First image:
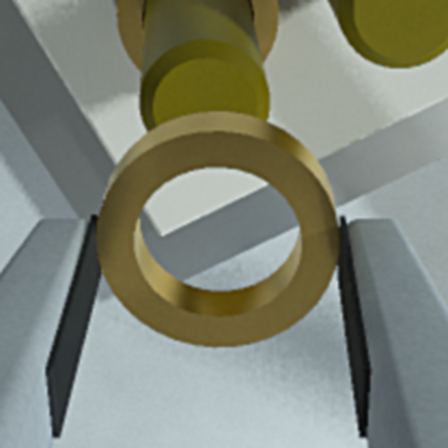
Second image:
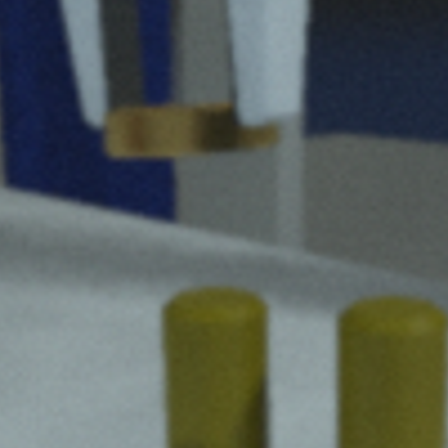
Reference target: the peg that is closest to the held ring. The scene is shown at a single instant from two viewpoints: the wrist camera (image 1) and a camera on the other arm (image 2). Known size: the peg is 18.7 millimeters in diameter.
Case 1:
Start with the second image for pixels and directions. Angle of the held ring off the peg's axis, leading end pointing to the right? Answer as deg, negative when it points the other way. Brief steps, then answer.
Leading end at x=193, y=148
10 mm back along its center line: x=189, y=85
If it were straight, that would be at x=192, y=85
The difference has a component of 2.5 px to the left
At about 6.22 px/mm, that's 2.5 / 6.22 = 0.4 mm
Its rear end leans asin(0.4 / 10) = 2° that way, so its leading end points to the right
Answer: 2
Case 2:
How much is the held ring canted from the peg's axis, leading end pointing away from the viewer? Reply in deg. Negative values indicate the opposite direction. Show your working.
If it were straight, the held ring would be seen about 83° from end-on
It's seen about 86° from end-on
Its rear end leans 86 - 83 = 3° away from the viewer, so its leading end points toward the viewer
Answer: -3
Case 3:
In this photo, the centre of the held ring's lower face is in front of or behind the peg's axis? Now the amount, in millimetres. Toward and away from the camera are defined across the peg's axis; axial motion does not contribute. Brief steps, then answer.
The second image: leading end at x=193, y=148, peg at x=214, y=297
The first image: leading end at x=219, y=221, peg at x=205, y=108
Let g be the gap along the axis, d the offset away from the second image's camera, and s the offset to the right in the second image
s ≈ -2.8 mm
In the second image it looks 24.3 mm out along the axis: 0.97 g + 0.24 d = 24.3
In the first image it looks 13.6 mm out along the axis: 0.35 g - 0.69 d - 0.63 s = 13.6
Solving: g = 26.0 mm, d = -4.0 mm
Answer: 4.0 mm in front
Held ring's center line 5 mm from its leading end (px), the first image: x=218, y=239
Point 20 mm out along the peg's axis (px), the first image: x=209, y=165
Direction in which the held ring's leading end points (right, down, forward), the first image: [0.00, -0.48, 0.88]
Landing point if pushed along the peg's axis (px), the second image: x=198, y=303
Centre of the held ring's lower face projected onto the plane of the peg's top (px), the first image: x=212, y=140
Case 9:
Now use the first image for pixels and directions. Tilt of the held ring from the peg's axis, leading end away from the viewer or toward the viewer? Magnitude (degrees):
1 degree away
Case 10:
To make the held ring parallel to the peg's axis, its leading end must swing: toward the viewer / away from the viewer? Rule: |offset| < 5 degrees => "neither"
neither
